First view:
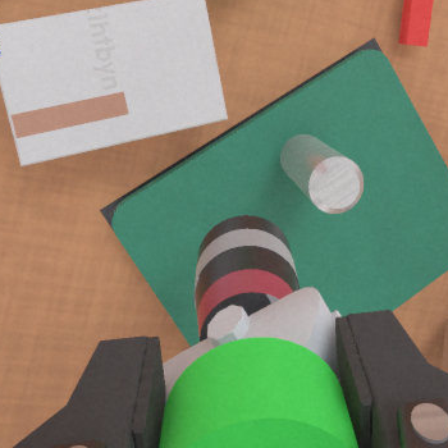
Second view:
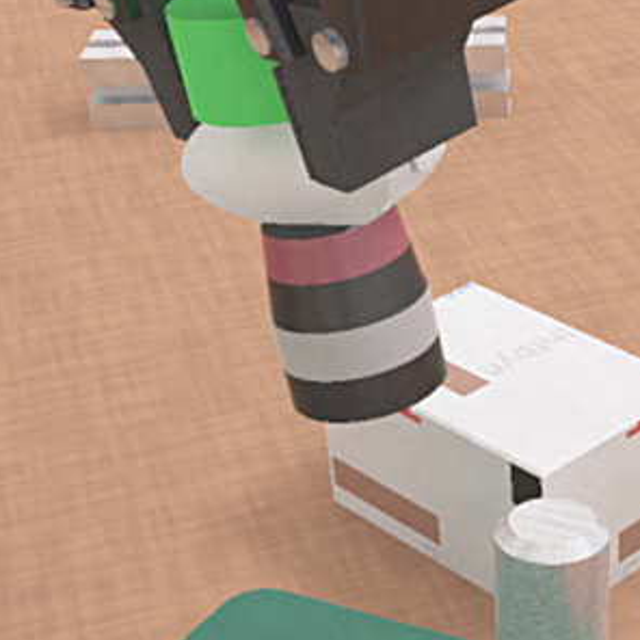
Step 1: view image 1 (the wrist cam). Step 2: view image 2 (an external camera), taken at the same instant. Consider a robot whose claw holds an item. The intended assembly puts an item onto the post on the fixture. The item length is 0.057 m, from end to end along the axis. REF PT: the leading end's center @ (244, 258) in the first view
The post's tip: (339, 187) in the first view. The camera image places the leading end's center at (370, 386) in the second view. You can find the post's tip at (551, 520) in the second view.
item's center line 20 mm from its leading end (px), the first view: (248, 314)
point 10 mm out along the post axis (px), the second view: (551, 455)
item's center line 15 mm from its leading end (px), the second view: (346, 289)
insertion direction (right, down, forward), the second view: [0.00, 0.88, 0.47]
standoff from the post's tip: 12.1 mm
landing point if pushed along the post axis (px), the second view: (374, 462)
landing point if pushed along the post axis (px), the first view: (237, 238)
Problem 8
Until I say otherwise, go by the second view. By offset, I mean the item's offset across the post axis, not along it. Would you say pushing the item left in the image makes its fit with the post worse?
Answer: Yes
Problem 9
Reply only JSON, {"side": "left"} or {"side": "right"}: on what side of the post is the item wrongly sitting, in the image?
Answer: {"side": "left"}
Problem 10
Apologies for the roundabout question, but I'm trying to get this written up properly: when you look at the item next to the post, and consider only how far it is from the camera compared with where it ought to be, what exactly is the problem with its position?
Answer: It's too far from the camera
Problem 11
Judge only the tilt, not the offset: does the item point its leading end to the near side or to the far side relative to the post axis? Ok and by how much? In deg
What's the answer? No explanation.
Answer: 2° to the near side
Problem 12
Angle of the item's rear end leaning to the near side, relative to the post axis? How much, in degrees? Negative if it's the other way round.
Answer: -2
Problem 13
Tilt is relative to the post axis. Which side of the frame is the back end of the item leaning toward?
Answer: Left
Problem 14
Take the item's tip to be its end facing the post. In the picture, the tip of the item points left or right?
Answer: right
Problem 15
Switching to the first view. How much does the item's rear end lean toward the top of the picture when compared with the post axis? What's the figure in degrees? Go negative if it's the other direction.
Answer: -8
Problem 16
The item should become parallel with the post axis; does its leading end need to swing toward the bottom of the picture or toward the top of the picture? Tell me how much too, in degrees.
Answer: 8° down
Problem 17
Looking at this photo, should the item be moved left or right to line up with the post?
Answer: It should be moved right.
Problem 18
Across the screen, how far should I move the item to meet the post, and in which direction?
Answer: 27.5 mm to the right
